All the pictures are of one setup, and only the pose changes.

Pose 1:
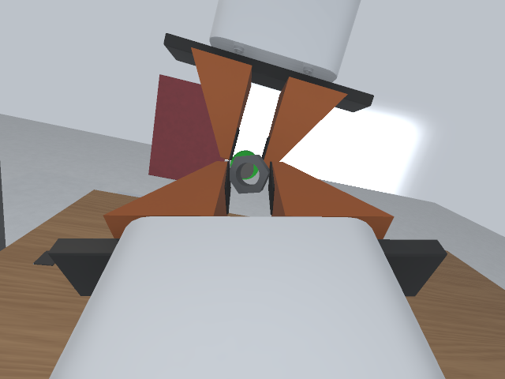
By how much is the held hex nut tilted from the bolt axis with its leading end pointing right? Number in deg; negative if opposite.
12
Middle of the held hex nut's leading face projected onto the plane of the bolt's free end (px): (251, 172)

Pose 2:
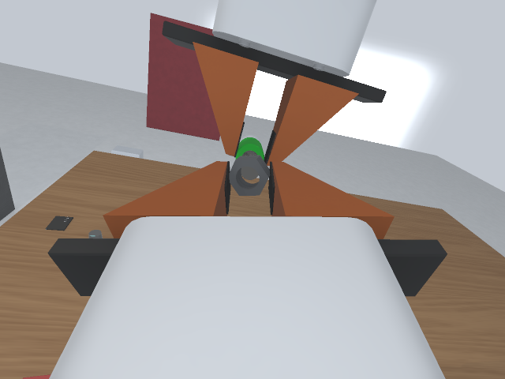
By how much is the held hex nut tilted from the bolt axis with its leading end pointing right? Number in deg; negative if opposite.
13
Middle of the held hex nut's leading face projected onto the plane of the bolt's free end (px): (251, 168)

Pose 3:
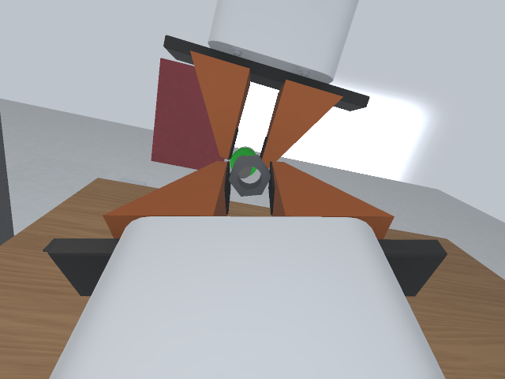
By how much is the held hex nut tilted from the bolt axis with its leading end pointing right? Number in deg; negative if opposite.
-1
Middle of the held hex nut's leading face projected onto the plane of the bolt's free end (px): (249, 169)
